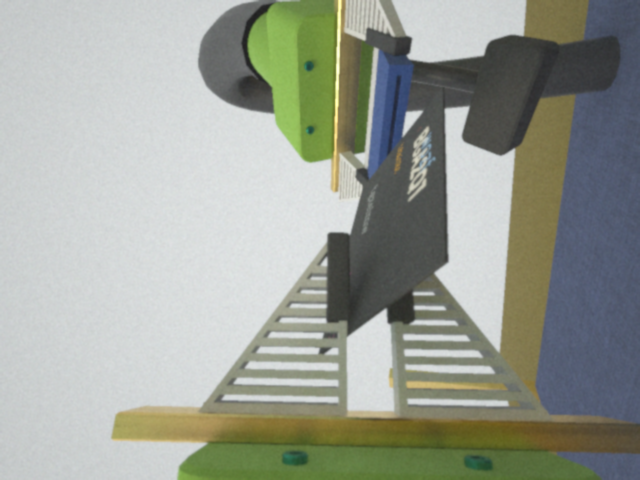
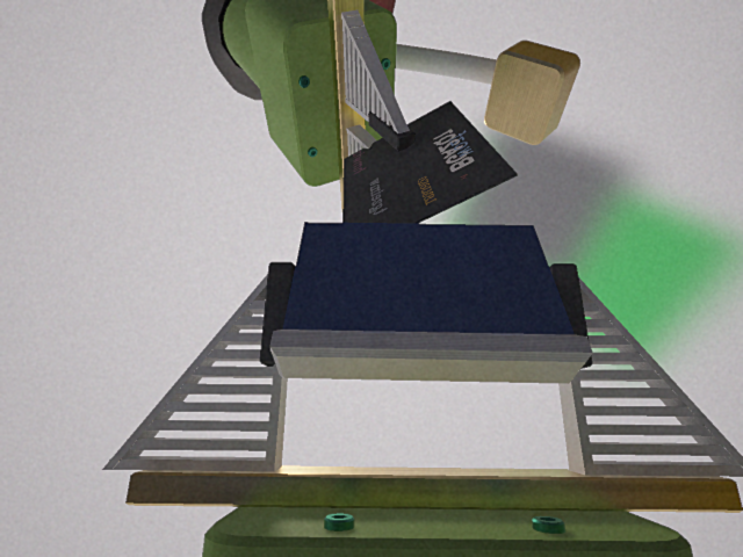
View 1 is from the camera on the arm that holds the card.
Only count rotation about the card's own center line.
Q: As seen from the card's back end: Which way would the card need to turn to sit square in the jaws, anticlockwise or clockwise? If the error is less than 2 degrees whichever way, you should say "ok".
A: anticlockwise
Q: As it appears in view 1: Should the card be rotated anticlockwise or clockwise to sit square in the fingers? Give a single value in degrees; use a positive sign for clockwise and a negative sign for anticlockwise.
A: -27
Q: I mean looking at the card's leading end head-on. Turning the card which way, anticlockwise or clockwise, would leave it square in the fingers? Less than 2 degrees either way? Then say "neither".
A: clockwise
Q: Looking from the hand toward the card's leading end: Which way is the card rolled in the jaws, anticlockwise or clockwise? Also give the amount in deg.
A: clockwise, 27 degrees
